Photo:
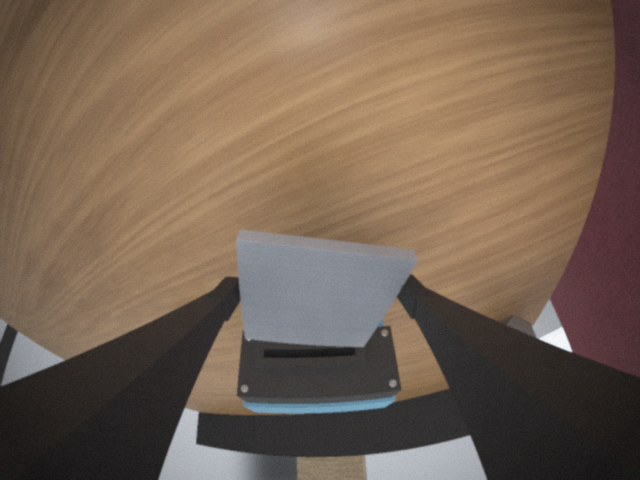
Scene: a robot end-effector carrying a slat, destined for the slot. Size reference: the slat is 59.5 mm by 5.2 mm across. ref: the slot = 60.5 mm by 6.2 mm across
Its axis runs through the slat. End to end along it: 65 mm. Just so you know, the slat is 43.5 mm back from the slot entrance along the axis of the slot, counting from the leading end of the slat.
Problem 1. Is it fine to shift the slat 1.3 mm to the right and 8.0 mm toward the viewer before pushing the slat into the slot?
Not yet. That move goes the wrong way. Swing the slat's tail end 11° to the left and 4° toward the viewer, pivoting on its leading end. Shift the slat 1.3 mm to the right and 8.0 mm away from the viewer. Then guide it straight in.
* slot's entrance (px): (309, 352)
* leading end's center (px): (305, 340)
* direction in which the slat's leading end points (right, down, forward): [-0.17, 0.74, 0.65]
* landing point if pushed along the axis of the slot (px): (309, 364)
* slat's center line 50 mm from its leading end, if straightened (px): (298, 285)
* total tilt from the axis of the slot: 12°
